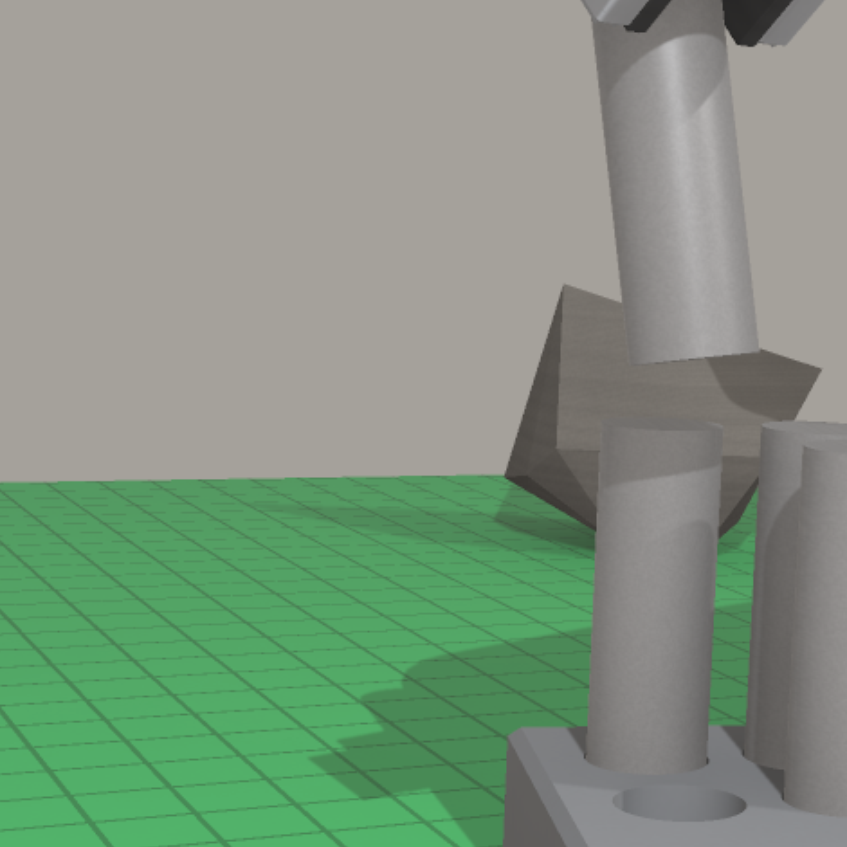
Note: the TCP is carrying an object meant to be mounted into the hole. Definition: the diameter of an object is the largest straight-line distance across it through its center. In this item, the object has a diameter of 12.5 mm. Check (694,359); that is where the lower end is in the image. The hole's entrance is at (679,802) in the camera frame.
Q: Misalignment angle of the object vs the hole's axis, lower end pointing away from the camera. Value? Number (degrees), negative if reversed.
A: -5
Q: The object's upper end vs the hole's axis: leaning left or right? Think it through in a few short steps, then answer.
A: Lower end at (694,359)
30 mm back along its center line: (660,43)
If it were straight, that would be at (710,39)
The difference has a component of 49.8 px left
At about 10.66 px/mm, that's 49.8 / 10.66 = 4.7 mm
Its upper end leans asin(4.7 / 30) = 9° that way, so its lower end points right
Final answer: Left
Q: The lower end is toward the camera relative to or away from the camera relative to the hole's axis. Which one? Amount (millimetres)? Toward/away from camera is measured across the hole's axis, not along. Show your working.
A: Lower end at (694,359), hole at (679,802)
Gap along the axis ≈ 42.7 mm
Pushed straight in, it lands at (672,798)
Its miss has a component of 3.8 px away from the camera
Scale that way ≈ 2.81 px/mm
Offset = 3.8 / 2.81 = 1.4 mm
Final answer: Away, 1.4 mm
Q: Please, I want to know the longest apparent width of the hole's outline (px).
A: 134 px
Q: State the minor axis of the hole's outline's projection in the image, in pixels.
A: 36 px
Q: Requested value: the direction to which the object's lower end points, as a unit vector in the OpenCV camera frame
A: [0.11, 0.99, 0.02]
